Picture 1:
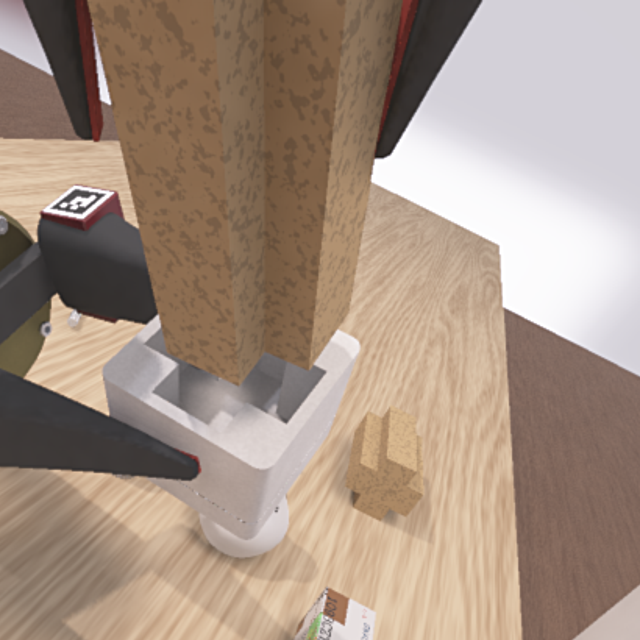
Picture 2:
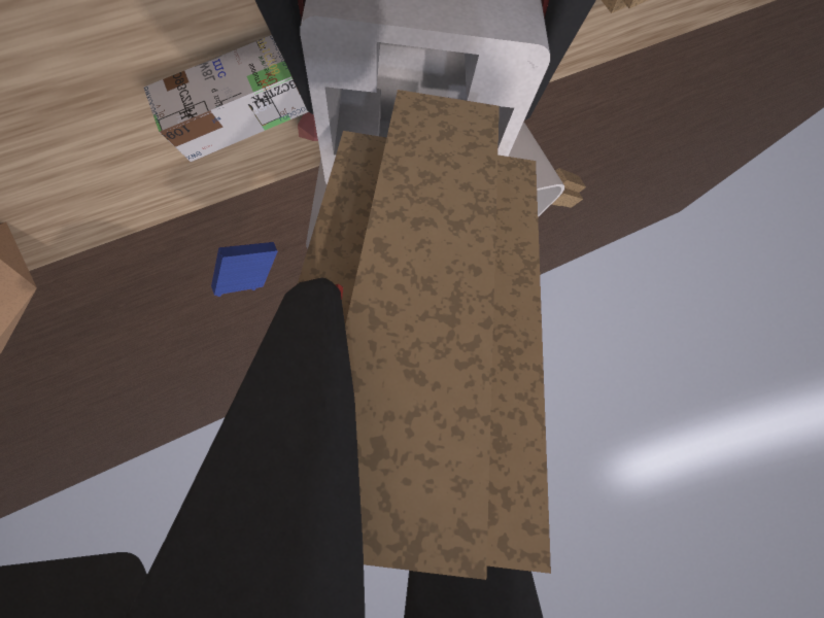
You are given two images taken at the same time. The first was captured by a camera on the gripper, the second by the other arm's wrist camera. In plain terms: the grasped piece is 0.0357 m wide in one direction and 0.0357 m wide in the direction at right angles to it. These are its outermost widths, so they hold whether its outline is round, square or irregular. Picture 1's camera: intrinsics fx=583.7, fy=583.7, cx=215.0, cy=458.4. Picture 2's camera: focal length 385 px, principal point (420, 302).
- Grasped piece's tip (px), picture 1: (250, 308)
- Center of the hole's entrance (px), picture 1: (234, 357)
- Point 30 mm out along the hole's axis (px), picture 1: (247, 240)
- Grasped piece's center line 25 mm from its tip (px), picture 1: (246, 200)
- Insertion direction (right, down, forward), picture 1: [-0.05, 0.53, 0.84]
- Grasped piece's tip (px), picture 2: (434, 179)
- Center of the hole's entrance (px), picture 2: (417, 133)
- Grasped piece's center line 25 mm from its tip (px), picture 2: (420, 285)
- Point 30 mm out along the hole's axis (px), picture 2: (414, 257)
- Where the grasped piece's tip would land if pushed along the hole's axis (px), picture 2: (434, 136)
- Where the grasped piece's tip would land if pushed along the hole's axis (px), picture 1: (245, 347)
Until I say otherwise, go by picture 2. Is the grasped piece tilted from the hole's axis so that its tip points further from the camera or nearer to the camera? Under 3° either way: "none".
Further
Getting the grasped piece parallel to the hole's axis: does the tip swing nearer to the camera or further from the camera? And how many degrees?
5° nearer
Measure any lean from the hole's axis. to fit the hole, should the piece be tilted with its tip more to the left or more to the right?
left
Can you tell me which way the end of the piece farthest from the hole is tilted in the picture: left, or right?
Left
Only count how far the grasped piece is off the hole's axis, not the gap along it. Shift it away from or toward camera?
Toward
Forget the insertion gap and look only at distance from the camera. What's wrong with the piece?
Too far from the camera.
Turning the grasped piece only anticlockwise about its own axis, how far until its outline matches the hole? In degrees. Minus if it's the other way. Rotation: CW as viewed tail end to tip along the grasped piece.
-1
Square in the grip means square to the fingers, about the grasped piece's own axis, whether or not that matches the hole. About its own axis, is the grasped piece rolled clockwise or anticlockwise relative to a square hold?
Clockwise
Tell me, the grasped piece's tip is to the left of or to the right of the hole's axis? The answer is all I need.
Right
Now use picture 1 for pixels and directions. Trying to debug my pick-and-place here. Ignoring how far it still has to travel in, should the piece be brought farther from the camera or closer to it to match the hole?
Closer
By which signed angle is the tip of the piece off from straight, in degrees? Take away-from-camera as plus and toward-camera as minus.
+3°
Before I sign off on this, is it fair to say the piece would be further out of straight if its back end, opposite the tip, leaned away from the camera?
No
